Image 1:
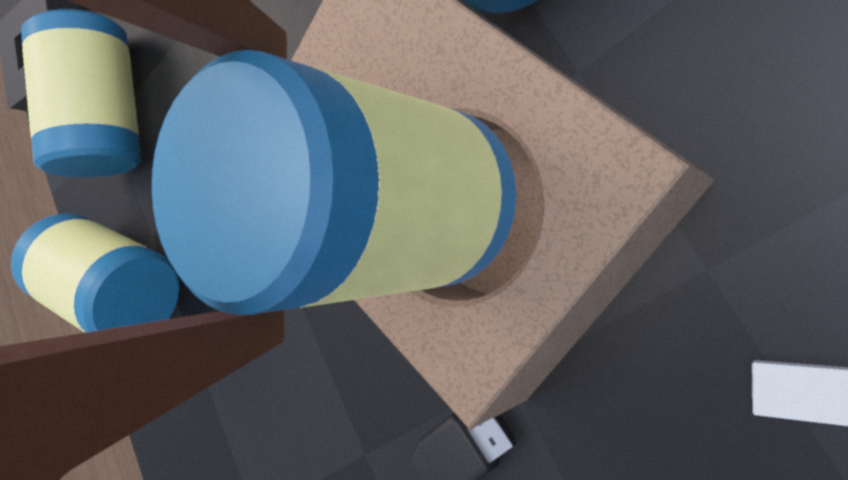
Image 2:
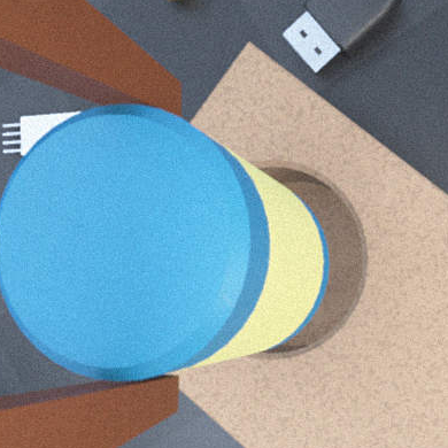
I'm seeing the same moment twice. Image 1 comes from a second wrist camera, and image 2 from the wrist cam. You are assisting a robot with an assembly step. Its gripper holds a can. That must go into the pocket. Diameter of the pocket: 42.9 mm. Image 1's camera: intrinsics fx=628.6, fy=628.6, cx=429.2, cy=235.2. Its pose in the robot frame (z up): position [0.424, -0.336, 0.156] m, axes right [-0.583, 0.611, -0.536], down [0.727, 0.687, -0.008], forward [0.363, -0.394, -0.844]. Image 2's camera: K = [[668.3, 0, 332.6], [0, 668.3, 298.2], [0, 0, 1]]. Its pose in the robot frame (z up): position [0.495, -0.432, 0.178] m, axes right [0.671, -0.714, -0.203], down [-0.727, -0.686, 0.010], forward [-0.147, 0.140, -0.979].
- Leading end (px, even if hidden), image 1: [441, 198]
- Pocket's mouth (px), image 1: [450, 207]
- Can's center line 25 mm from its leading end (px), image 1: [368, 193]
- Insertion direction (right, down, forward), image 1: [0.54, 0.01, 0.84]
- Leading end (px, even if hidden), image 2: [246, 265]
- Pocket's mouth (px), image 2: [269, 259]
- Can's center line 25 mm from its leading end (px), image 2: [202, 257]
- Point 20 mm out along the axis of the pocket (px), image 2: [239, 255]
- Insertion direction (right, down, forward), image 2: [0.20, -0.01, 0.98]
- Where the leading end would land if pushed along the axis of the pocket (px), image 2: [258, 267]
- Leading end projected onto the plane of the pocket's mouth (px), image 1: [460, 200]

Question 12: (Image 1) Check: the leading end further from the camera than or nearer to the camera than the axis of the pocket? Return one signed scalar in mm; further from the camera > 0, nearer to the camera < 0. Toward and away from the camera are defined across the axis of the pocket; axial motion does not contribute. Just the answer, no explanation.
-2.4

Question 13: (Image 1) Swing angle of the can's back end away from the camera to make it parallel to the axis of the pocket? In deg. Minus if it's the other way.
-1

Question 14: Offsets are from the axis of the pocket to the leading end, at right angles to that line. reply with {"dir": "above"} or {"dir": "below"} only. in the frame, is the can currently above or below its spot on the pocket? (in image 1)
{"dir": "above"}

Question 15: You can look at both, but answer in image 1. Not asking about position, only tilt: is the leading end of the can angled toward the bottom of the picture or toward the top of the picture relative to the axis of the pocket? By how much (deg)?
Up, 1°

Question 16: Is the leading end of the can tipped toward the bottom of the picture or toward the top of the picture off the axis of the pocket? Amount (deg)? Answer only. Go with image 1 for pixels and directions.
Up, 1°
